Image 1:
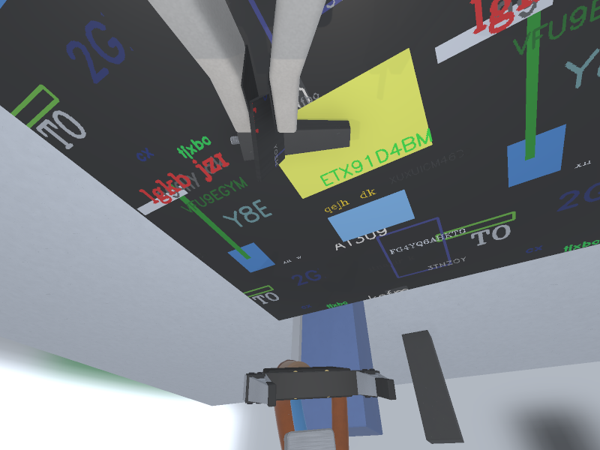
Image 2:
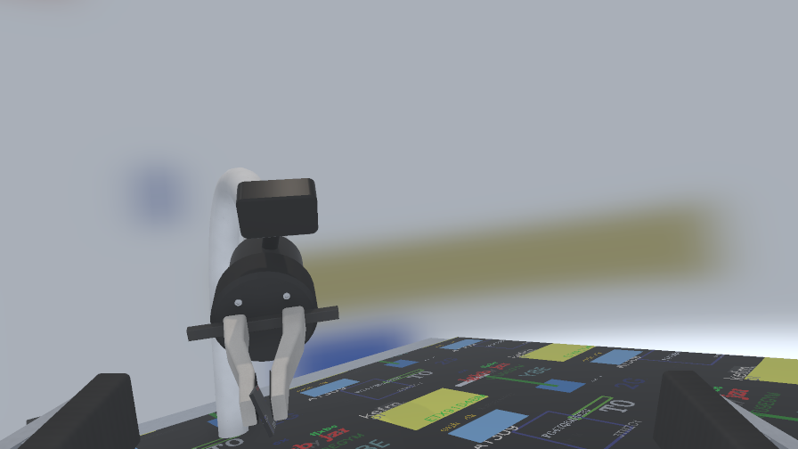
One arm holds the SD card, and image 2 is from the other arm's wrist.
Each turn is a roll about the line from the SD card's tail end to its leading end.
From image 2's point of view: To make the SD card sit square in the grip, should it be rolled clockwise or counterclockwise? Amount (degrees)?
Clockwise, 21°

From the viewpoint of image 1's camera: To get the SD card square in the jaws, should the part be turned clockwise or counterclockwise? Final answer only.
Counterclockwise

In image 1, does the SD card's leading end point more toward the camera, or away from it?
Away

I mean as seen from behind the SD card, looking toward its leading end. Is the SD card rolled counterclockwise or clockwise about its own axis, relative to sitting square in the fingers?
Clockwise

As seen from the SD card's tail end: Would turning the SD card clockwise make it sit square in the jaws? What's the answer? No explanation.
No
